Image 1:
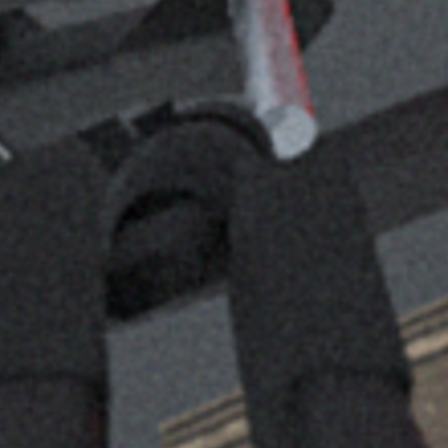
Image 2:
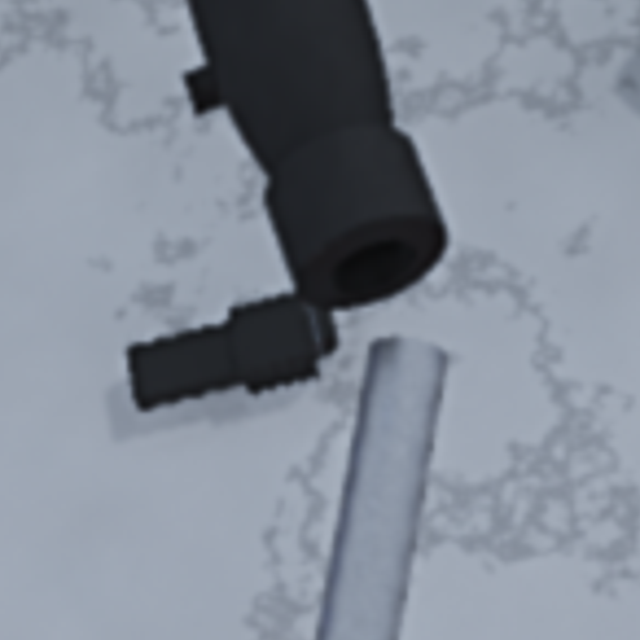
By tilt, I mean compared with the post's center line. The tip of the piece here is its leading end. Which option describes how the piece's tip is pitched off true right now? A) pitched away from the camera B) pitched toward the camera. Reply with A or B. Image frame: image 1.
A

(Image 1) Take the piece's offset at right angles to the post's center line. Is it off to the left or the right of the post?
left

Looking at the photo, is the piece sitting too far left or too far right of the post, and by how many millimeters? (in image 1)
Too far left, 7.4 mm

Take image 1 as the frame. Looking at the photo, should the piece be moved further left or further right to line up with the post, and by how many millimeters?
Further right, 7.4 mm

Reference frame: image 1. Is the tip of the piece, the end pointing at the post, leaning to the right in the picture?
Yes

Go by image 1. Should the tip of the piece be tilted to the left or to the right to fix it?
The tip should be tilted to the left.
